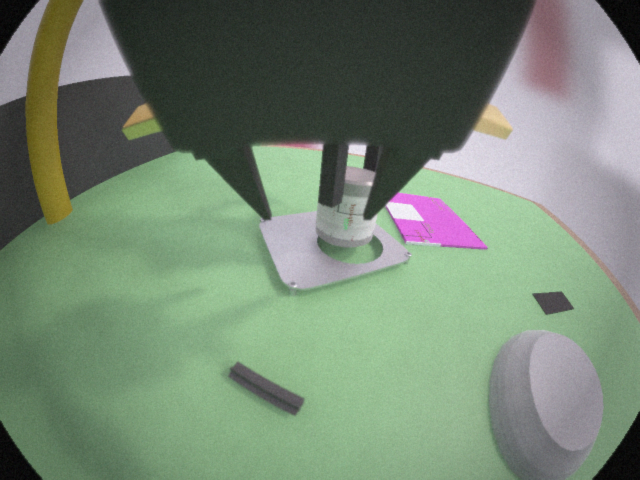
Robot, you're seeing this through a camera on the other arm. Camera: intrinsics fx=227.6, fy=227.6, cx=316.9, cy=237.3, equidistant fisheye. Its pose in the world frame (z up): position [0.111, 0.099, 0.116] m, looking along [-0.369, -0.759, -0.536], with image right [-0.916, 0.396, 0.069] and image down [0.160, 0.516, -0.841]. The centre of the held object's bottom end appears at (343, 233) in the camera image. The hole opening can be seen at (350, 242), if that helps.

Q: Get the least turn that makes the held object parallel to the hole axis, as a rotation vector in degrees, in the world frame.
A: [-1, 1, 0]
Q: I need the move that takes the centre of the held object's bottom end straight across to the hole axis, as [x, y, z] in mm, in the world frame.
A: [-3.1, 8.3, 0.0]
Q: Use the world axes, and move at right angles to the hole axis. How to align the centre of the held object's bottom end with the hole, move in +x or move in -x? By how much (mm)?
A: 3.1 mm -x
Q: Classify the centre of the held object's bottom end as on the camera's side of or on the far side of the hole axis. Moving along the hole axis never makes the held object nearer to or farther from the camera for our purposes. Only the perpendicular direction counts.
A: far side
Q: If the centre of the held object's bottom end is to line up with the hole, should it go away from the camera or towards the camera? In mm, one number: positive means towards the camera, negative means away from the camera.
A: 5.1
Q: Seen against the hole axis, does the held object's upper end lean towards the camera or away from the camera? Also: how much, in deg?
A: 2° away
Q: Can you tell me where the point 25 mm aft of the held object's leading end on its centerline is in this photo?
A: (347, 207)
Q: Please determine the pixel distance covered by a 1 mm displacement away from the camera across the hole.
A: 0.6
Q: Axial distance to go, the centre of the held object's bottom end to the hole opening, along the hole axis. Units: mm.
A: 5.4 mm
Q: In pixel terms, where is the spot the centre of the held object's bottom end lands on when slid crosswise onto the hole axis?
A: (351, 237)
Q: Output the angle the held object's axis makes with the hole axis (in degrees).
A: 2
